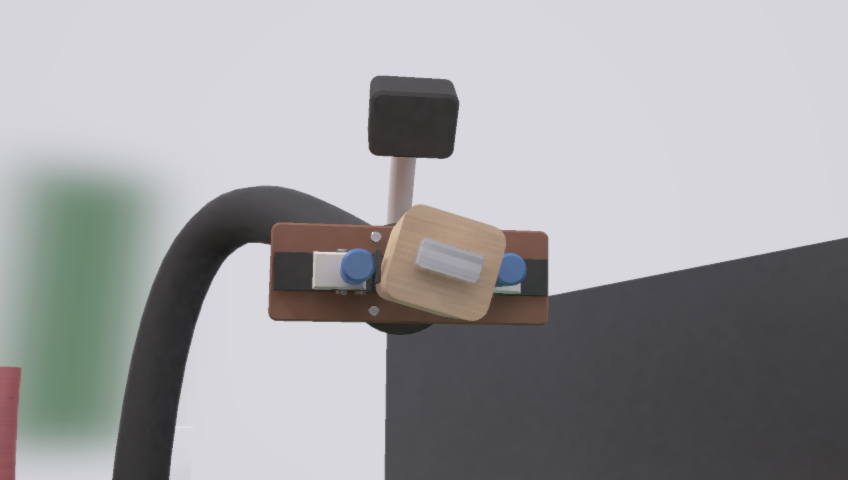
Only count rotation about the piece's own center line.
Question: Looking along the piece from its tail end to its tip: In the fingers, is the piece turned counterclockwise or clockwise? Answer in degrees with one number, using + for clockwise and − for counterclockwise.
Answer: -15.2

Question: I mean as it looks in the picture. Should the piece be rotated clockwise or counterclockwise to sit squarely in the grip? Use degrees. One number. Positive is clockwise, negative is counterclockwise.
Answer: -15.2

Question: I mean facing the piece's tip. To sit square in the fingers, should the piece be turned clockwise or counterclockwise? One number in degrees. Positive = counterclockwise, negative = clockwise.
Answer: 15.2
